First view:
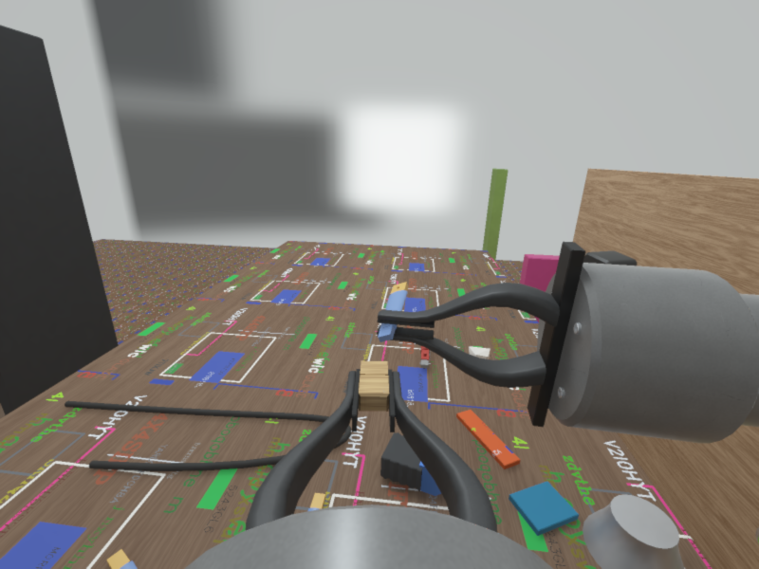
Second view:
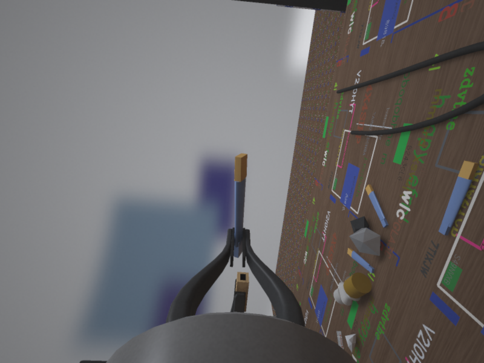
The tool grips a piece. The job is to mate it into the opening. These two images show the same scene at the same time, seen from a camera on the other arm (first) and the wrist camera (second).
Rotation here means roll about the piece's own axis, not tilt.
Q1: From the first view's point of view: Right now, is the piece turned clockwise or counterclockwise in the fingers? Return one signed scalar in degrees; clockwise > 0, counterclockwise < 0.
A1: -21.9

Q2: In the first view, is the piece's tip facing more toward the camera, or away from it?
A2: Toward
